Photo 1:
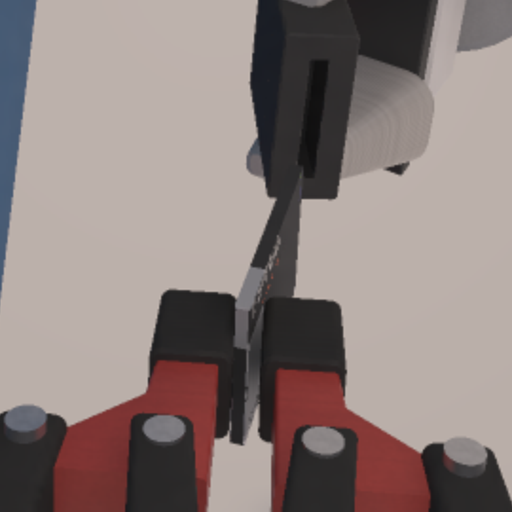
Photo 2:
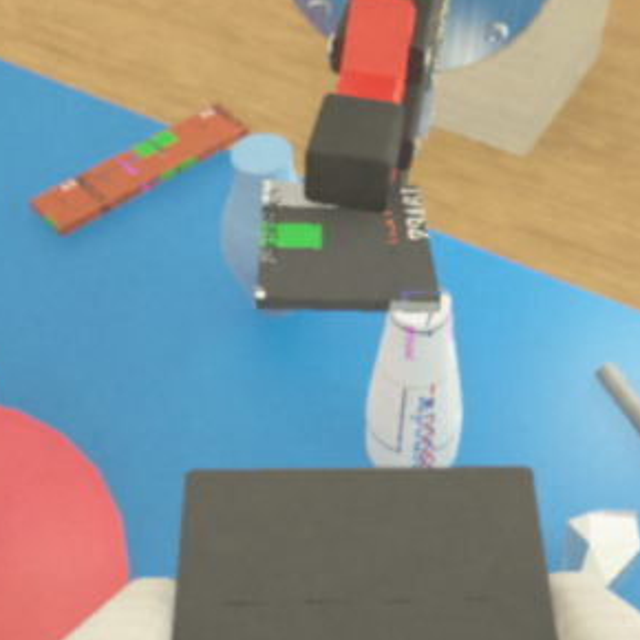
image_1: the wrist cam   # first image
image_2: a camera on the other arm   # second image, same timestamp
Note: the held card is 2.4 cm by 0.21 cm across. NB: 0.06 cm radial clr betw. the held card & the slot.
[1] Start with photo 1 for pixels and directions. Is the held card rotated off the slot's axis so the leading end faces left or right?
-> right
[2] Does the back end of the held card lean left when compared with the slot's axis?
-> yes
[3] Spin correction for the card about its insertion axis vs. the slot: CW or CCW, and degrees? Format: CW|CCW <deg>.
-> CW 3
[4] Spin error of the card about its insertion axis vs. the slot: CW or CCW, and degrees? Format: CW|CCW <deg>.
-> CCW 3
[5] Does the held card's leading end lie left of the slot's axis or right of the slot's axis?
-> left
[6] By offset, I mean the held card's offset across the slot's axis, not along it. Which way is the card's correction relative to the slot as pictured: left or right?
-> Right
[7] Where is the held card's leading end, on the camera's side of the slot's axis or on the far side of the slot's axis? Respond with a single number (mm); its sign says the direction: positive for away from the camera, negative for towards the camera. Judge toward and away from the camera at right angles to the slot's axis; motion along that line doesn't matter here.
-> -1.8
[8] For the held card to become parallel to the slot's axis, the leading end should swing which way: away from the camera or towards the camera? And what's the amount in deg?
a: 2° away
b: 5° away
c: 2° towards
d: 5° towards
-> d
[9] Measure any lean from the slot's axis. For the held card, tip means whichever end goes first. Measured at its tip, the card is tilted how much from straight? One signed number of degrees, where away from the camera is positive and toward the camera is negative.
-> +5°
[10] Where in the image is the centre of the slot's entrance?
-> (312, 121)
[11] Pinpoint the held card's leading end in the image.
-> (292, 228)
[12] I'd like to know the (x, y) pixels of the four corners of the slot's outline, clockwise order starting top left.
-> (310, 60), (329, 60), (313, 178), (296, 178)
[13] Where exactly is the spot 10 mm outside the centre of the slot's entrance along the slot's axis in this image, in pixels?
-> (319, 153)
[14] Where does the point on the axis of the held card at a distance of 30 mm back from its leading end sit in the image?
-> (243, 368)
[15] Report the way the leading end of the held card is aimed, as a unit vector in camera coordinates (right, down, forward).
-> [0.28, -0.41, 0.87]
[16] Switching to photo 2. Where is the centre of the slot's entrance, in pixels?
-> (357, 494)
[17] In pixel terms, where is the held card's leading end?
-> (349, 305)
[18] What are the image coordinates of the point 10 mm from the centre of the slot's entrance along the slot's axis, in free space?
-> (355, 411)
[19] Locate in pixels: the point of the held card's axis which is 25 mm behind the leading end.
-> (342, 210)
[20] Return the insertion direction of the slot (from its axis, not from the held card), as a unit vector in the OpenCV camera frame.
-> [0.02, 0.81, -0.59]
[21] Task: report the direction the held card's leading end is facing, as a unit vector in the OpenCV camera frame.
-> [0.03, 0.57, -0.82]
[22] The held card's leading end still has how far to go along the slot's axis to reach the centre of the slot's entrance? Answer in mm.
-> 29.7 mm
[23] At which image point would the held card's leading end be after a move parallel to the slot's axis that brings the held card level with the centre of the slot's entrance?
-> (355, 521)
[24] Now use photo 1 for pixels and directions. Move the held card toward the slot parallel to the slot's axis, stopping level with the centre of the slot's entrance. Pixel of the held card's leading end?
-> (273, 120)
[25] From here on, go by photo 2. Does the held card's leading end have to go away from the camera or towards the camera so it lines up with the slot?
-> towards
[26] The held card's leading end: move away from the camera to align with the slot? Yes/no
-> no
